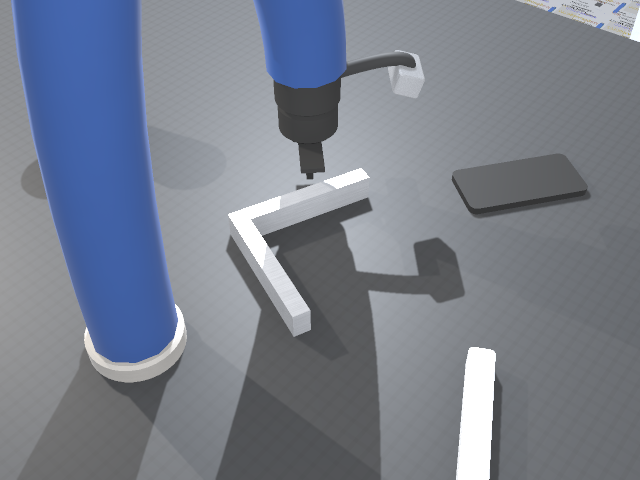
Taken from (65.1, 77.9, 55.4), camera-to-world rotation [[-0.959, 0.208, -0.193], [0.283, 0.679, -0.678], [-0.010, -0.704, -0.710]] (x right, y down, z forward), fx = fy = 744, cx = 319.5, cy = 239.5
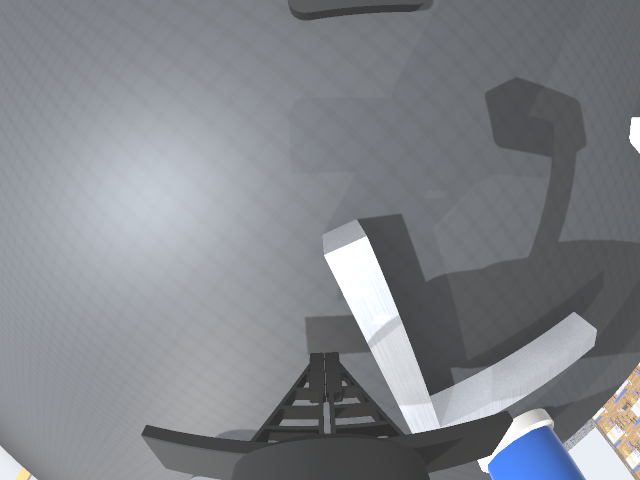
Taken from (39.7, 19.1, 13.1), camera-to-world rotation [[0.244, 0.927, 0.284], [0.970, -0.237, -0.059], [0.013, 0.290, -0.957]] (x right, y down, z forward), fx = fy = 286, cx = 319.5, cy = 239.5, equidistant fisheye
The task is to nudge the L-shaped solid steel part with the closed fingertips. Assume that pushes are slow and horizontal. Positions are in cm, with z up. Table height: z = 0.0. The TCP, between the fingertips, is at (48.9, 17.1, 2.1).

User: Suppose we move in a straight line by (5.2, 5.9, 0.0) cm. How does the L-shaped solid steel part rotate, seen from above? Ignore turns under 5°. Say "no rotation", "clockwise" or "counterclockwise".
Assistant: no rotation

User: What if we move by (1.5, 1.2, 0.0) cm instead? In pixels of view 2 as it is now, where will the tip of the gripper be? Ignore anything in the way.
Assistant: (353, 373)

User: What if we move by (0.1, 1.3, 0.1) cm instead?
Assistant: (350, 355)

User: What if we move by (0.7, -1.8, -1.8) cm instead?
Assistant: (295, 352)
